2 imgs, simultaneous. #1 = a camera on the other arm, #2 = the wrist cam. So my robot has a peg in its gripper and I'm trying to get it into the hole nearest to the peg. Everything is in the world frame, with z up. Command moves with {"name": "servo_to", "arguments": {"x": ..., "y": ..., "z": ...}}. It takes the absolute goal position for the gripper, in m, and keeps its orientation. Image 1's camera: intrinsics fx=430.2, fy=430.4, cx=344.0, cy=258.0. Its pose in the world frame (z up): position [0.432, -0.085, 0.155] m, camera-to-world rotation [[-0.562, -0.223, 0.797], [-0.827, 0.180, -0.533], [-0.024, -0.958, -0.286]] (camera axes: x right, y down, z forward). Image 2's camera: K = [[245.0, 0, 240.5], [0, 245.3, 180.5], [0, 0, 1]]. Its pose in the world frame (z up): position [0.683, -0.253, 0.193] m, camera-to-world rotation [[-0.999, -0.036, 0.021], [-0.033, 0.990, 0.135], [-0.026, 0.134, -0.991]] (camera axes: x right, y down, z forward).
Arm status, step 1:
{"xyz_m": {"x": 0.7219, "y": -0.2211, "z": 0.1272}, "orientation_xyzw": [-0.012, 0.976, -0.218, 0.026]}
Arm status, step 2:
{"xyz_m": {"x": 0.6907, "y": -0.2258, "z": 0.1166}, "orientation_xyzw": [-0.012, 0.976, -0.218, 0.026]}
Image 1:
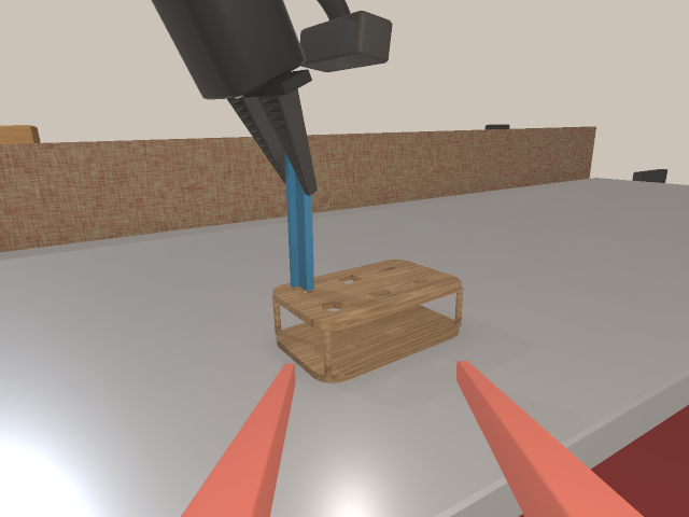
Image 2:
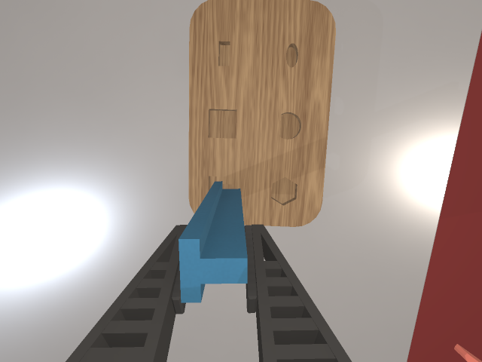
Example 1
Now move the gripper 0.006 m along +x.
{"name": "servo_to", "arguments": {"x": 0.6967, "y": -0.2258, "z": 0.1166}}
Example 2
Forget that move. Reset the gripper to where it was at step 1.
{"name": "servo_to", "arguments": {"x": 0.7219, "y": -0.2211, "z": 0.1272}}
